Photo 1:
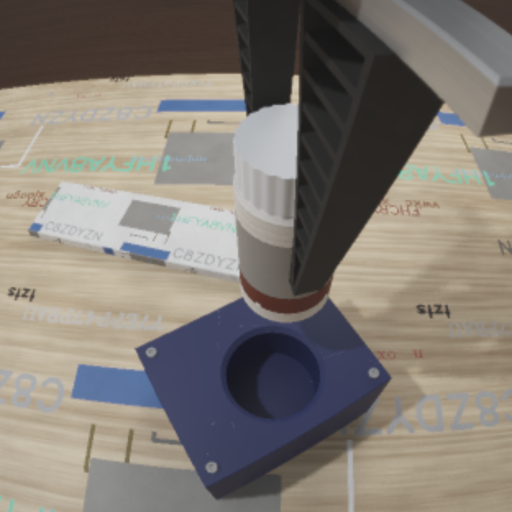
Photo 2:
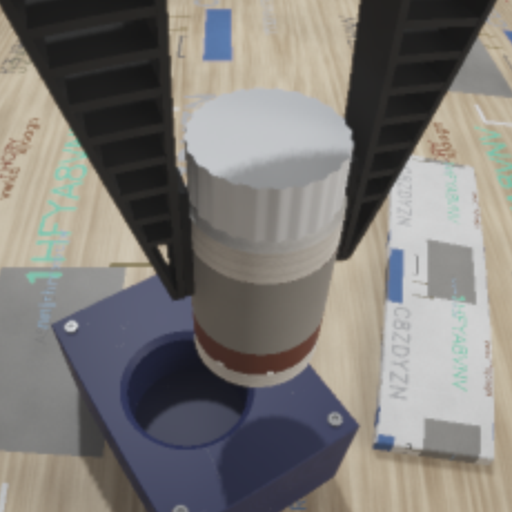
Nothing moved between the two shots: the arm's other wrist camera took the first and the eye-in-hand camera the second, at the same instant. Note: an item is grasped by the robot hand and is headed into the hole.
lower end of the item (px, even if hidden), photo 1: [285, 285]
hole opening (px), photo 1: [273, 372]
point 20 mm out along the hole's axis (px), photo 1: [275, 350]
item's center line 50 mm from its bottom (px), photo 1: [293, 176]
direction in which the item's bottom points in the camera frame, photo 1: [0.01, 0.60, 0.80]
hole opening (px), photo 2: [187, 387]
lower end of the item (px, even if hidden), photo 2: [255, 337]
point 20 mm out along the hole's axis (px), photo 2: [183, 351]
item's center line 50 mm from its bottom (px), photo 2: [265, 186]
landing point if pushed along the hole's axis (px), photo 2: [250, 395]
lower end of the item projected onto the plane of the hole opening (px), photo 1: [281, 329]

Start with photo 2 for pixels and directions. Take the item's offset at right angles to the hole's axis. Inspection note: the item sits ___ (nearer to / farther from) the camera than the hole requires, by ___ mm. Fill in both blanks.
Nearer to, 3 mm

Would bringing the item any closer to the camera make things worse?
Yes

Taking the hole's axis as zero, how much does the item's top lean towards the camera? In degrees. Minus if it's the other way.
0
